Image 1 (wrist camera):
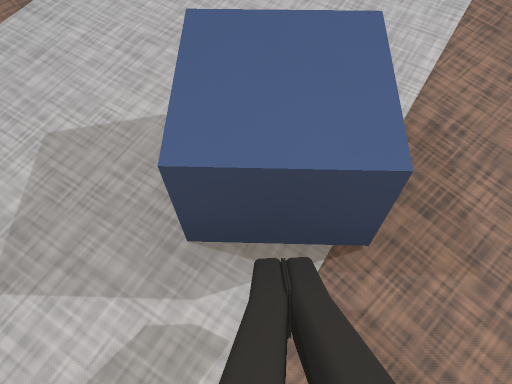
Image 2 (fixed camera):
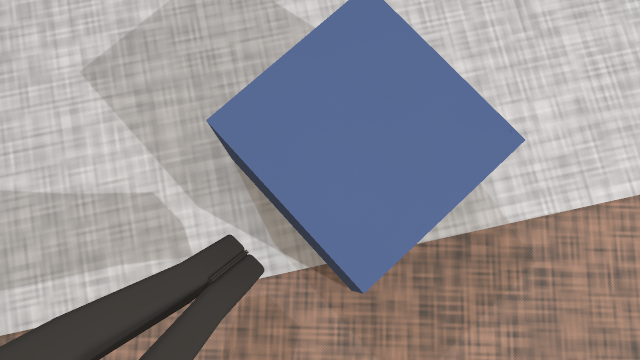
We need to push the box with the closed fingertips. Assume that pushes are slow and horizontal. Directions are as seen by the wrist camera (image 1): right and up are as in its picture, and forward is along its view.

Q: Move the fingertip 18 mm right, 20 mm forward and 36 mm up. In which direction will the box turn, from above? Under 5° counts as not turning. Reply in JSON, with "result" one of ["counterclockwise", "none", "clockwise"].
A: {"result": "counterclockwise"}
